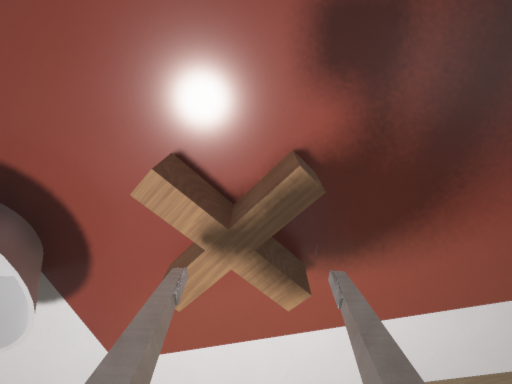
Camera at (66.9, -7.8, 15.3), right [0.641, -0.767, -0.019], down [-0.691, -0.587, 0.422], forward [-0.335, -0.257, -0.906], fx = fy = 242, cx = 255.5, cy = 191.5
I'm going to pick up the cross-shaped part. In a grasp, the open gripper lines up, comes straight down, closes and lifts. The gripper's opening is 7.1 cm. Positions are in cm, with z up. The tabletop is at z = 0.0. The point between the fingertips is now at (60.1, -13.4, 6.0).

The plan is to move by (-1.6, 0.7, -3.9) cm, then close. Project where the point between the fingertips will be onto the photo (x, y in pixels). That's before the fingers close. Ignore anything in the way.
(235, 239)

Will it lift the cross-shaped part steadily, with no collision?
Yes.

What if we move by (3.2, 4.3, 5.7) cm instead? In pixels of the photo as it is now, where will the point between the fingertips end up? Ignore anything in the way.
(193, 279)

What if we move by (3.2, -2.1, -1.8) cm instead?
(325, 235)

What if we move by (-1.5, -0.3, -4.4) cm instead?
(248, 241)

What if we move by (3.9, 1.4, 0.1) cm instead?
(291, 206)
